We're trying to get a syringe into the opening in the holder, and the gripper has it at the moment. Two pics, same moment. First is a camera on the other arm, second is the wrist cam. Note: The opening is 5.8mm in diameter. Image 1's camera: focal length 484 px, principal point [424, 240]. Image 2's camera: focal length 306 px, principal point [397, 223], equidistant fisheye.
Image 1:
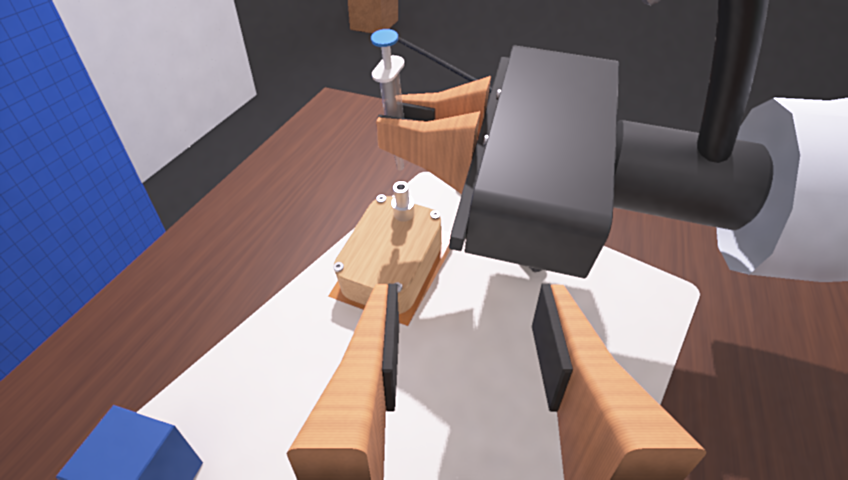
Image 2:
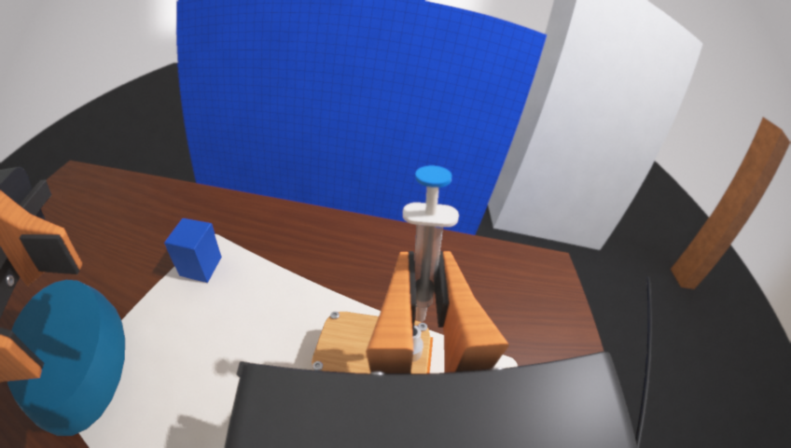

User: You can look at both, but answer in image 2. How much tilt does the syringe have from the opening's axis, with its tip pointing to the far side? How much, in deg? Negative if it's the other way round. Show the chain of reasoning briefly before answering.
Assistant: Tip at [420, 318]
50 mm back along its center line: [428, 241]
If it were straight, that would be at [428, 241]
The difference has a component of 0.0 px to the far side
At about 1.81 px/mm, that's 0.0 / 1.81 = 0.0 mm
Its rear end leans asin(0.0 / 50) = 0° that way
Answer: 0
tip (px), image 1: [400, 167]
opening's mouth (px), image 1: [400, 186]
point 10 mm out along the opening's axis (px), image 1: [399, 174]
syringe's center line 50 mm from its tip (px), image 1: [391, 92]
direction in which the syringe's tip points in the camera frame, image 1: [0.05, 0.60, 0.80]
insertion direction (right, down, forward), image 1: [0.05, 0.60, 0.80]
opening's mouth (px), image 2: [412, 331]
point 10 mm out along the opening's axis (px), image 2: [413, 321]
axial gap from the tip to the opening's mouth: 11.7 mm
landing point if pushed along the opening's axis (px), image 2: [419, 331]
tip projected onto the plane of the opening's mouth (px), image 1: [402, 182]
